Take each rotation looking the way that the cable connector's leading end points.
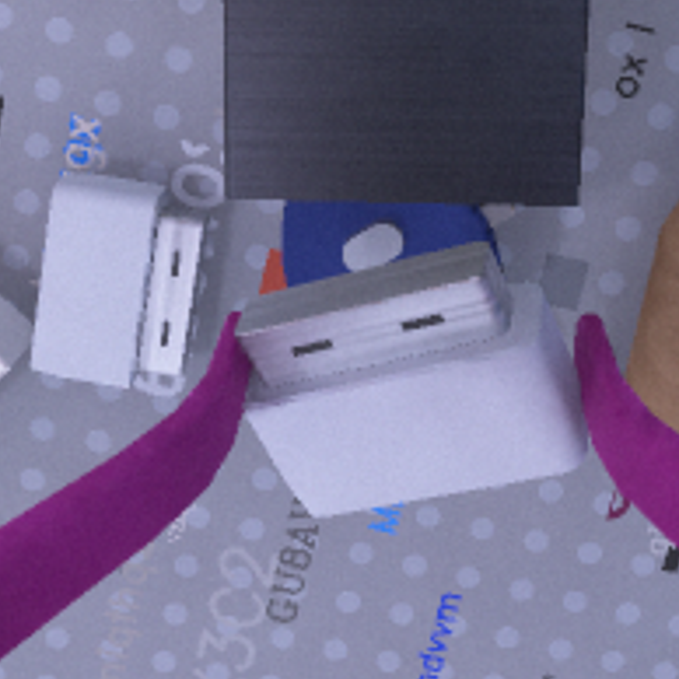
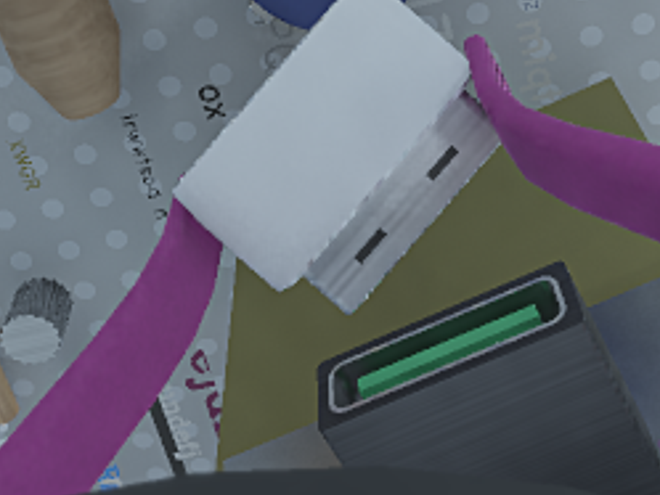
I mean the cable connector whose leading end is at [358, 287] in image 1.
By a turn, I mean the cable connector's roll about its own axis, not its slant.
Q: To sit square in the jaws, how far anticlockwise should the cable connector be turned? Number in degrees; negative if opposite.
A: -9
